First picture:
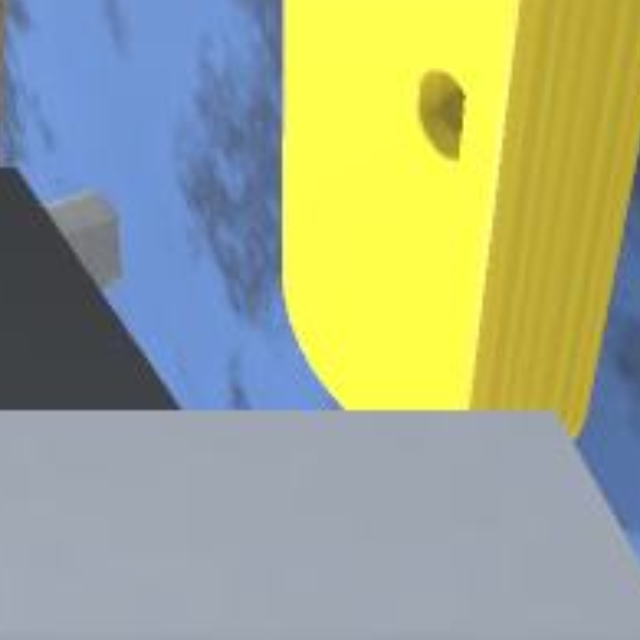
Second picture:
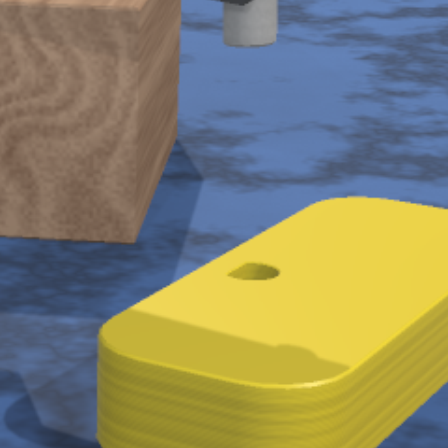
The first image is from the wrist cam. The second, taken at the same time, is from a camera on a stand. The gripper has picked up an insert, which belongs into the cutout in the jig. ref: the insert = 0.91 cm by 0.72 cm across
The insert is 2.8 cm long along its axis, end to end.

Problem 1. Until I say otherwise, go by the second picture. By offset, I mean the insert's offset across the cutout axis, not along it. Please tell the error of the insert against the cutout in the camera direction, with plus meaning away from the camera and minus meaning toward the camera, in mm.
+1 mm

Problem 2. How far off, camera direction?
1 mm too far from the camera.

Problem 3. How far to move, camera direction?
1 mm toward the camera.

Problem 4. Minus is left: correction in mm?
2 mm
